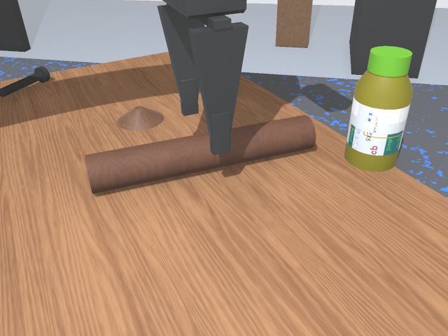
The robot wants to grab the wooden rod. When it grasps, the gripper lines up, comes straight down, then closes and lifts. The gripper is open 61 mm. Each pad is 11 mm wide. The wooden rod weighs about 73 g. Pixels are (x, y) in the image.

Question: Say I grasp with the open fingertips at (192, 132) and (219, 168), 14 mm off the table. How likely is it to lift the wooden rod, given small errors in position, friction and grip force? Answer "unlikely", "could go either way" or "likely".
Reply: likely
